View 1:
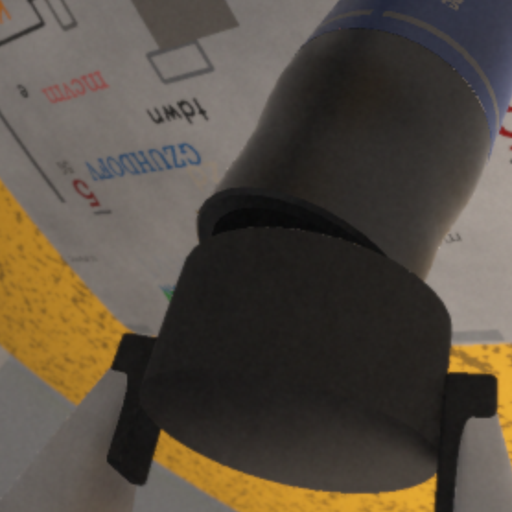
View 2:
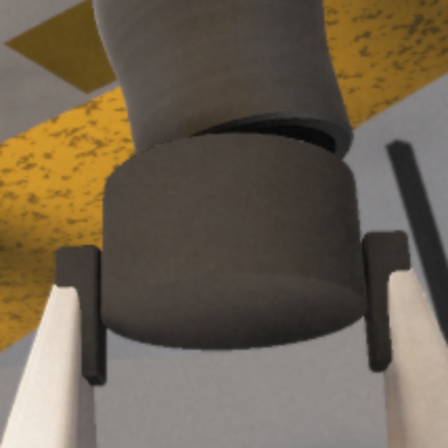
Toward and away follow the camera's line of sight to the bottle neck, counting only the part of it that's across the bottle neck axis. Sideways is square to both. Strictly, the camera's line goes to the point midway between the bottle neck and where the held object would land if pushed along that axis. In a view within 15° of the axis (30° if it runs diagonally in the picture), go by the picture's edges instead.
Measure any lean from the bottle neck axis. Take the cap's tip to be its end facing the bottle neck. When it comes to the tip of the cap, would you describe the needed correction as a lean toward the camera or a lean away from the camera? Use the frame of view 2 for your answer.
Toward
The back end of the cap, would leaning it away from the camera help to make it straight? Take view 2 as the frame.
Yes
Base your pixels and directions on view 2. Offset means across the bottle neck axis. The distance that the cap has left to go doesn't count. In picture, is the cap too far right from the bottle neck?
No
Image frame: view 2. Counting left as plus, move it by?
-4.1 mm
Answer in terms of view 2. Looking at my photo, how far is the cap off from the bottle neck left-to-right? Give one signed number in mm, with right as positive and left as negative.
-4.1 mm
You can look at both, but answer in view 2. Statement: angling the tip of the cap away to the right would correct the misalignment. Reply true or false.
false
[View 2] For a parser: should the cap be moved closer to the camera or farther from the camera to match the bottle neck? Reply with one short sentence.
It should be moved farther from the camera.
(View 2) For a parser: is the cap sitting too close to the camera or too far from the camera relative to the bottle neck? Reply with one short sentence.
It is too close to the camera.
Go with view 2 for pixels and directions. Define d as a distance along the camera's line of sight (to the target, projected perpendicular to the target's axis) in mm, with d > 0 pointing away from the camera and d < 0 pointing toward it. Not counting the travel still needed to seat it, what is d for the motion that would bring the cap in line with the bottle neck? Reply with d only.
1.8
